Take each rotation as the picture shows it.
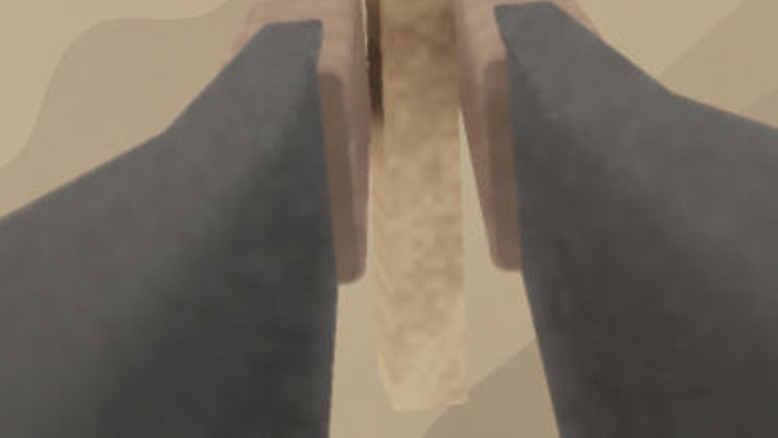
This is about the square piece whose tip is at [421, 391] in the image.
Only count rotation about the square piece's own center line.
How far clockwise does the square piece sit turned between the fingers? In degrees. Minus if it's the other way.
-12
